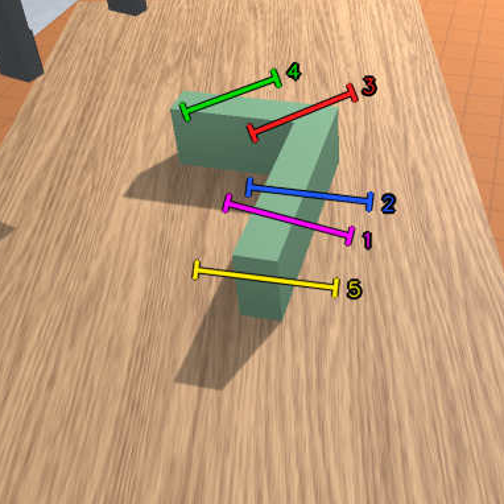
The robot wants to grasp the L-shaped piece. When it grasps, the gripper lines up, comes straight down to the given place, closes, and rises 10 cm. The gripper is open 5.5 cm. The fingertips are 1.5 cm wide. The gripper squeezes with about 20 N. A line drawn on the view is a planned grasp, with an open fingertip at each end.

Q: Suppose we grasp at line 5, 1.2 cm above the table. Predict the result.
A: It's held firmly, and lifts cleanly.
